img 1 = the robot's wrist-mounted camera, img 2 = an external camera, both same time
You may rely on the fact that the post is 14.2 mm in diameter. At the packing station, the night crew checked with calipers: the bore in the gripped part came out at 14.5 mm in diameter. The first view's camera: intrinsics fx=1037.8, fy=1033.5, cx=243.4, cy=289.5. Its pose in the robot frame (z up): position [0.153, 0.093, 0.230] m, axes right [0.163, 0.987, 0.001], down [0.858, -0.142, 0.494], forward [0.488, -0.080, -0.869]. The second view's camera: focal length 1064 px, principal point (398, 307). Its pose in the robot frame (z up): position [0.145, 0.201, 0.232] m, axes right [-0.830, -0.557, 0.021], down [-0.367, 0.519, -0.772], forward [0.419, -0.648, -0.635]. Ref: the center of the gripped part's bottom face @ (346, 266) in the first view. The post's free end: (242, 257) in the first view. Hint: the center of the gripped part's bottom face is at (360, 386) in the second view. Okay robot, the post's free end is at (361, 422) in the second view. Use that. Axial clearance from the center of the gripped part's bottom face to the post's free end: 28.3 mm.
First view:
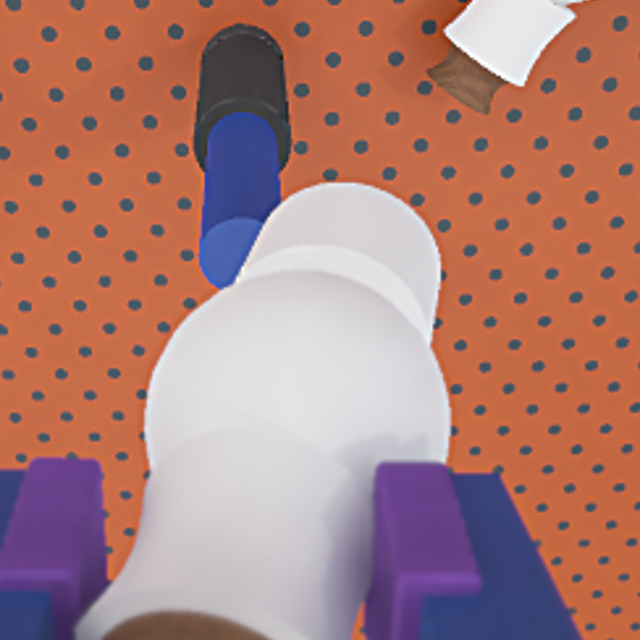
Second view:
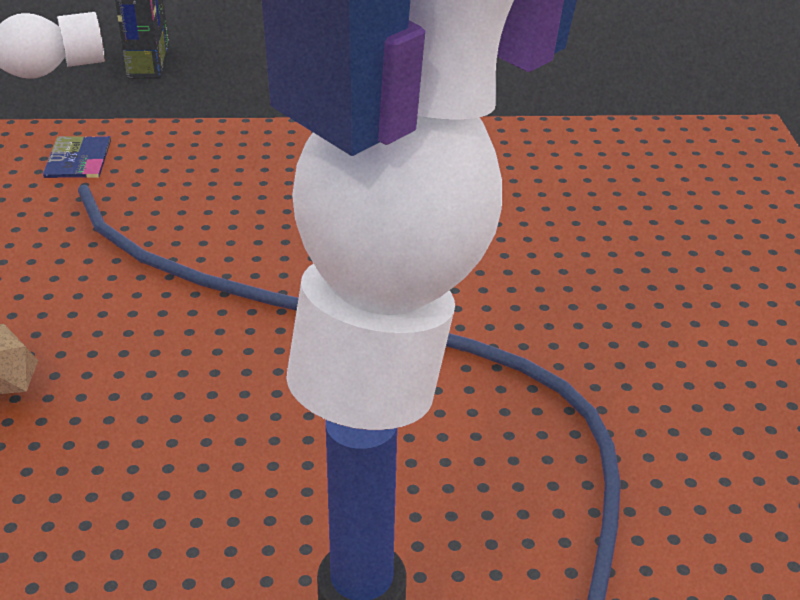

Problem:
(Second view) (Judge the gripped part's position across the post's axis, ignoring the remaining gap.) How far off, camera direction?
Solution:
19.4 mm too close to the camera.
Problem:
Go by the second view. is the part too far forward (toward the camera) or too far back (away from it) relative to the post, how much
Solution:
too far forward, 19.4 mm
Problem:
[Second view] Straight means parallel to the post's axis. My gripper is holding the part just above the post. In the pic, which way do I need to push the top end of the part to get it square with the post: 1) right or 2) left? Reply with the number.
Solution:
2
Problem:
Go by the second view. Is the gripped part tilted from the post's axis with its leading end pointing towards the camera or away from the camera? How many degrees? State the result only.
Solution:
10 deg towards
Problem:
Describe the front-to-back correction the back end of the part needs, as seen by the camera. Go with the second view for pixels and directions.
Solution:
Leaning toward the camera
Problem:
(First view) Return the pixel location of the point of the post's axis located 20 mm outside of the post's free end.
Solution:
(242, 321)
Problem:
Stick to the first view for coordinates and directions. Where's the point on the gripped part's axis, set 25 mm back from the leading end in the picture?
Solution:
(313, 369)
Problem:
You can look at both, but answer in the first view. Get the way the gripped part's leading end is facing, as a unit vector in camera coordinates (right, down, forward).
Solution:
[0.23, -0.48, 0.84]
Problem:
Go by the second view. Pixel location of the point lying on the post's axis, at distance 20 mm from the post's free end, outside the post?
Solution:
(361, 346)
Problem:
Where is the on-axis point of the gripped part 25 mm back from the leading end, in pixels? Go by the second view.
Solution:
(386, 253)
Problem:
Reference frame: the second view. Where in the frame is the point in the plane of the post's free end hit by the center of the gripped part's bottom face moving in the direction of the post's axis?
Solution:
(360, 498)
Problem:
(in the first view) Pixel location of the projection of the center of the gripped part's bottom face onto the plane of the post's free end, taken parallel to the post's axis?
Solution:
(331, 181)
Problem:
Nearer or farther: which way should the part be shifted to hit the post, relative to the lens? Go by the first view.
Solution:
Farther
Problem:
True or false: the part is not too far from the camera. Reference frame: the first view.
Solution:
True
